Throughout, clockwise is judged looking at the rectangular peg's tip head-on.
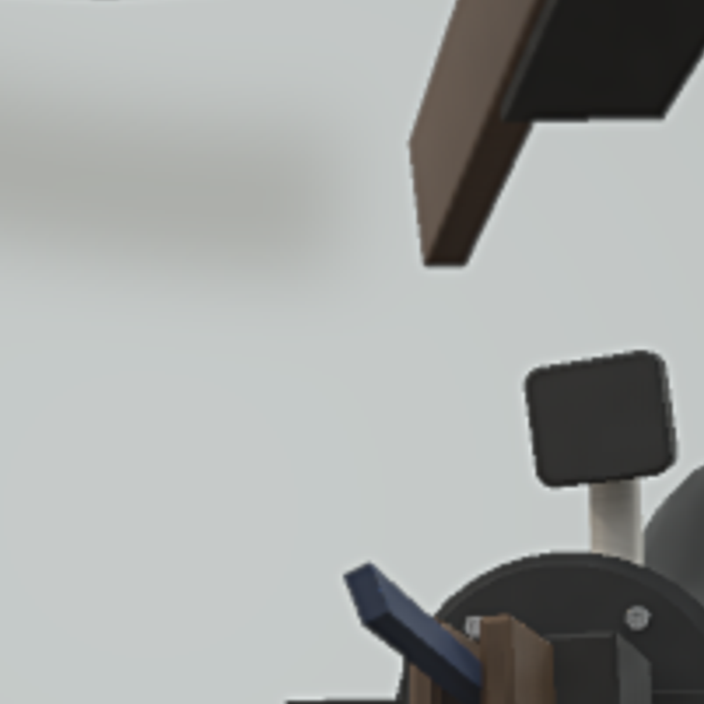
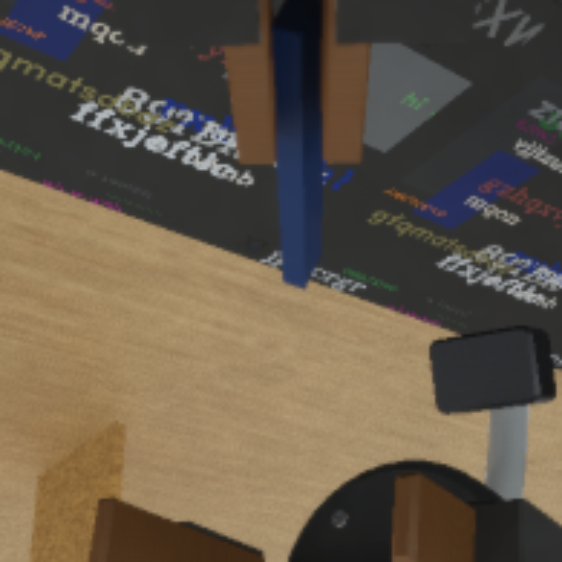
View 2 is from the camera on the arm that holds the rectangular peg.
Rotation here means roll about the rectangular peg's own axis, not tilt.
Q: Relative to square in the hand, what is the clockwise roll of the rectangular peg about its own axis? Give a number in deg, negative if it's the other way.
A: -23

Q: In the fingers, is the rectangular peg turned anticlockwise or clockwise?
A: Anticlockwise

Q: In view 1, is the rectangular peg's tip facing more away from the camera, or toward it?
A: Toward
